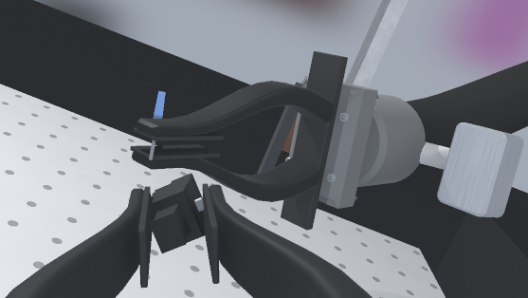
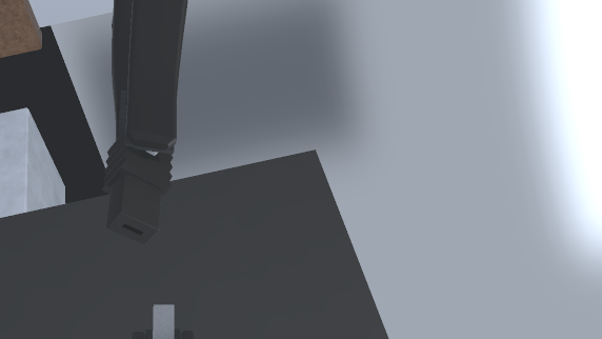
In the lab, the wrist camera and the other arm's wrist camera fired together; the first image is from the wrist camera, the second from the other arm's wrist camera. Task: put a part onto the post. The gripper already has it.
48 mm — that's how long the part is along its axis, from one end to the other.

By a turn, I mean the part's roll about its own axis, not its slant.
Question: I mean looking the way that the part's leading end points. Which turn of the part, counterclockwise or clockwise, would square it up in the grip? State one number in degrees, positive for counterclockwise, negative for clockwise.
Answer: -21
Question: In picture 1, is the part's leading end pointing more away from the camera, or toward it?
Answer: away
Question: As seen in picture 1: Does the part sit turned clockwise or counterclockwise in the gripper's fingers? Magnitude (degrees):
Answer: 21 degrees counterclockwise
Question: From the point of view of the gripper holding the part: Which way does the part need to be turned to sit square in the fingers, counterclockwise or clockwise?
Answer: clockwise
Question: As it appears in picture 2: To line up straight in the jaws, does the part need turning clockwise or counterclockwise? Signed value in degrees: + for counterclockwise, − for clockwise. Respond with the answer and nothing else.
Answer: 21
